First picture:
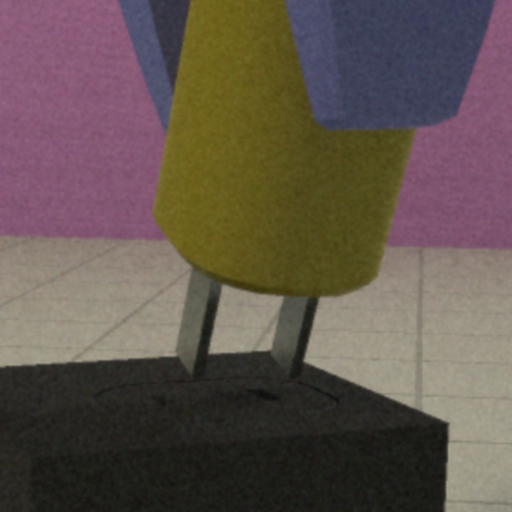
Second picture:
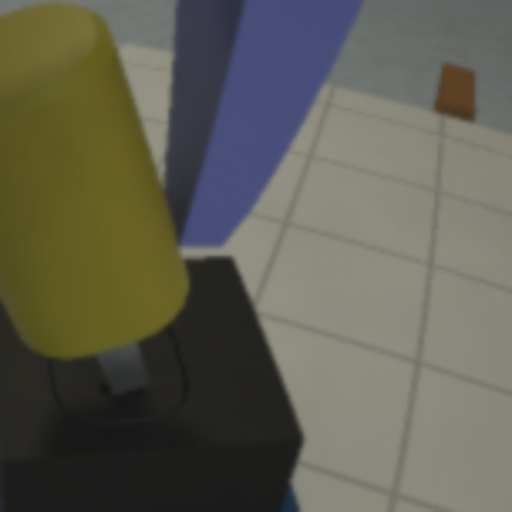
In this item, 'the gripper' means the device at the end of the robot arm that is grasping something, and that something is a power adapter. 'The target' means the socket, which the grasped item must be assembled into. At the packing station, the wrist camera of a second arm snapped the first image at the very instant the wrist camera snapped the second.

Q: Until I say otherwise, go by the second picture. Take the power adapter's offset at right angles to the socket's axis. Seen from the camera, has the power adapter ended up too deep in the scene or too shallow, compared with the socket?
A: Too shallow
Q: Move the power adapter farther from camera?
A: Yes
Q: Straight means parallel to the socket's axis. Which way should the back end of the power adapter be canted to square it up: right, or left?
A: It should be canted right.
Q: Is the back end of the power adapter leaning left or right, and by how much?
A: Left, 17°
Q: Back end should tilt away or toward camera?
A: away
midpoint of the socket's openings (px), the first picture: (216, 398)
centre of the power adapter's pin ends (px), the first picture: (237, 367)
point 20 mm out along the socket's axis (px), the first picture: (217, 232)
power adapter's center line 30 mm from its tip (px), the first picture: (289, 131)
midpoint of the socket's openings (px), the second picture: (115, 361)
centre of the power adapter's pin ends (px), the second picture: (125, 358)
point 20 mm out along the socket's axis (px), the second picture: (120, 266)
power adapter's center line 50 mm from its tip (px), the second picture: (25, 110)
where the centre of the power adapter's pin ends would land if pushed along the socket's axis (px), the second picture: (124, 373)
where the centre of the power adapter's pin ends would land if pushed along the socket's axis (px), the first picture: (236, 394)
